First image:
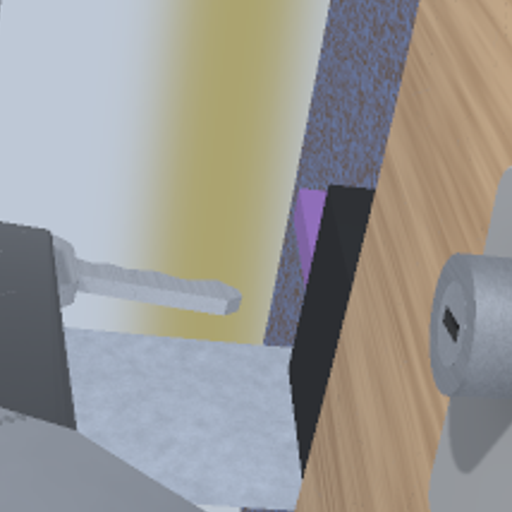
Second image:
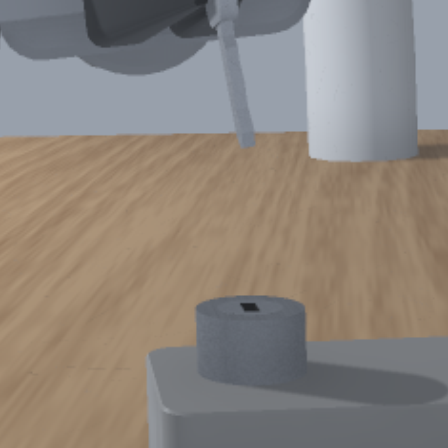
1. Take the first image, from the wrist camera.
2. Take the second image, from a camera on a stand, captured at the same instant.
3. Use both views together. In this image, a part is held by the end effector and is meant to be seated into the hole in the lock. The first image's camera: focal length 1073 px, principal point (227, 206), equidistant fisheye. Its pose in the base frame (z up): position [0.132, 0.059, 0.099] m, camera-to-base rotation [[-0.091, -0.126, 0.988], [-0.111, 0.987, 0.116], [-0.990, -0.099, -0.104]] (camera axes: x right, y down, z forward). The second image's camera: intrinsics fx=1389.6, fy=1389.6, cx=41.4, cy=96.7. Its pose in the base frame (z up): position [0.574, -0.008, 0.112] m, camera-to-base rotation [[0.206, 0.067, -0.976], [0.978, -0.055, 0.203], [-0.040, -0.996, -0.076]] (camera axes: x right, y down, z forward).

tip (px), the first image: (238, 300)
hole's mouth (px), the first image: (451, 324)
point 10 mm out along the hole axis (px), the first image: (392, 319)
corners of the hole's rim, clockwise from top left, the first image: (446, 304), (460, 326), (455, 345), (442, 322)
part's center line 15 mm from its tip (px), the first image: (147, 285)
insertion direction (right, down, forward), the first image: [0.99, 0.10, 0.10]
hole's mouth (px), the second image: (250, 307)
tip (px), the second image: (248, 147)
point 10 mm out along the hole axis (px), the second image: (248, 261)
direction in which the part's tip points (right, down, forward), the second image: [0.18, 0.98, -0.07]
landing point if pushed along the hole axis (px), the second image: (252, 310)
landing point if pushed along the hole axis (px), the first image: (446, 318)
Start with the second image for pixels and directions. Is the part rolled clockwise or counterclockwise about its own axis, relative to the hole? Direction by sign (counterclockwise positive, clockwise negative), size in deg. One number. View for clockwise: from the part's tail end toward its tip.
1.3
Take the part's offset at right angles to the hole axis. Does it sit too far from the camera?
No.
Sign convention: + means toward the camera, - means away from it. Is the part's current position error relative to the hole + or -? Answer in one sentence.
The error is +.
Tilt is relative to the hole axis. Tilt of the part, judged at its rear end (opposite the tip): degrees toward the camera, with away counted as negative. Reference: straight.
-7.0°
